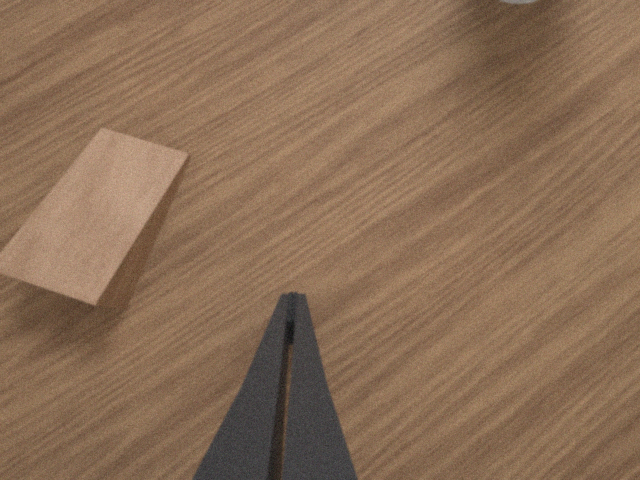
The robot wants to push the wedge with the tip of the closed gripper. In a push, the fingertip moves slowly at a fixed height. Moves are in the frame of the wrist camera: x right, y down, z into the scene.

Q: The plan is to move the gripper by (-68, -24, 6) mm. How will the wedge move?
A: It slides along with almost no turn.
